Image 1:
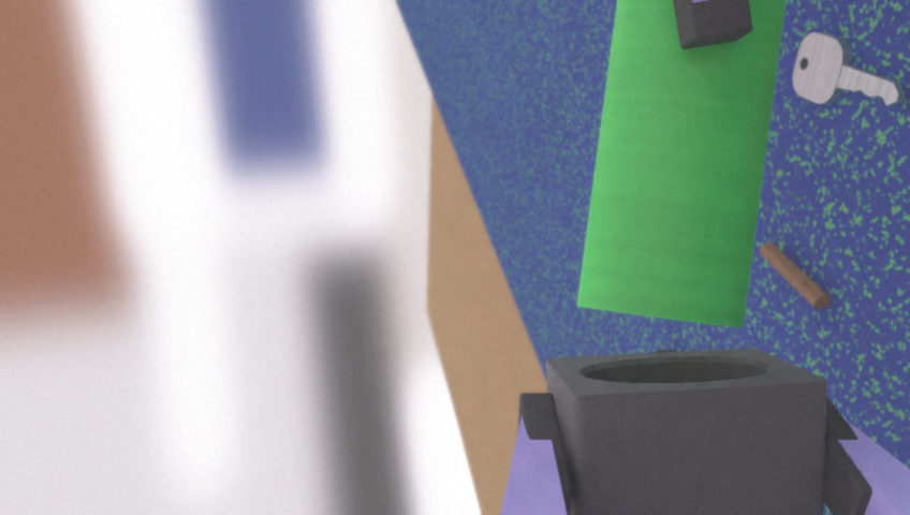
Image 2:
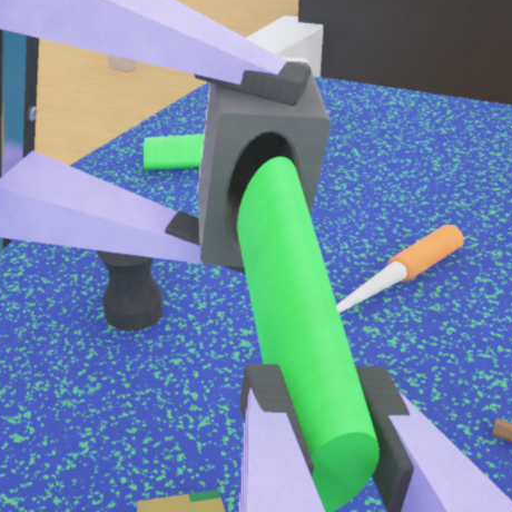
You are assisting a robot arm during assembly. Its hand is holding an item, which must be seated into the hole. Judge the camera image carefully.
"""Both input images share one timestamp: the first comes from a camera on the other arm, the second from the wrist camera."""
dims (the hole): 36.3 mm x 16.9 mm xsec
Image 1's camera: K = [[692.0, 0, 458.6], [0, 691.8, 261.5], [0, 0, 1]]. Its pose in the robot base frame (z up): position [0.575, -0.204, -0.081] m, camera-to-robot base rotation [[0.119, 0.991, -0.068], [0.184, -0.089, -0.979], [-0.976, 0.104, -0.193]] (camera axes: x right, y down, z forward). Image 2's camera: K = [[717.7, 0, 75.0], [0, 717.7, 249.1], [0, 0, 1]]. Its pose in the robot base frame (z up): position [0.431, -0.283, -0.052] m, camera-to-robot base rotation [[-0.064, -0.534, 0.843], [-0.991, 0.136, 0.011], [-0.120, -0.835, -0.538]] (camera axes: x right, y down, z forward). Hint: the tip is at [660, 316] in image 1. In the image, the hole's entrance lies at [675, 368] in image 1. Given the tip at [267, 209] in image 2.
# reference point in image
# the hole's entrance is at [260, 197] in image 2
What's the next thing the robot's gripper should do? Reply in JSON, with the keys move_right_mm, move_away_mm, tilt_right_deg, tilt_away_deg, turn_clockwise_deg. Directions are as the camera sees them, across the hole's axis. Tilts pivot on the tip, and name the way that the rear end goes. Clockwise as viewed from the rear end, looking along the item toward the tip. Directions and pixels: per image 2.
{"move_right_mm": -1.0, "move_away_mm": 2.9, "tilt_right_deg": -3, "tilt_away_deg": -11, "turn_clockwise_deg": -1}
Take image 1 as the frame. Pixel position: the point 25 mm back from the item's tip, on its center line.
[677, 187]
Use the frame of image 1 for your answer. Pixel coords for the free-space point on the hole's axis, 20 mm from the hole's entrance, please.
[676, 266]
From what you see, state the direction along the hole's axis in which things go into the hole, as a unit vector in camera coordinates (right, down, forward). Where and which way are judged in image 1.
[0.03, 0.99, 0.11]
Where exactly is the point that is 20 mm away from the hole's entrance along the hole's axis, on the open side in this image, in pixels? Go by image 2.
[268, 242]
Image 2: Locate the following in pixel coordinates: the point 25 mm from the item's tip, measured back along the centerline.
[285, 287]
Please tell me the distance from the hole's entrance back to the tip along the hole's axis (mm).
10.4
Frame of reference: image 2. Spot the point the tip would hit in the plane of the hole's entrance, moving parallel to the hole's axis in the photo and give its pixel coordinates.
[263, 187]
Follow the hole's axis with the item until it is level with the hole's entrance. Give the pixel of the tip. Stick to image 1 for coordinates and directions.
[660, 369]
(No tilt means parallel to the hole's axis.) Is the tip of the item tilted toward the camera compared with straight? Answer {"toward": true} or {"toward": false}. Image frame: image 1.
{"toward": true}
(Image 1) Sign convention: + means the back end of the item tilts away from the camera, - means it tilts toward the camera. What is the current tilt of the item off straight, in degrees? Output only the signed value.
+9
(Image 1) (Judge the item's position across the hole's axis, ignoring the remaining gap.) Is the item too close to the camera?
Yes.
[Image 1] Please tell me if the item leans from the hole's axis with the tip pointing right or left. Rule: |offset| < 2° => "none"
left
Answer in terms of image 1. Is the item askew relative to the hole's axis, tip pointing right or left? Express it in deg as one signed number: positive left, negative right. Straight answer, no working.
7
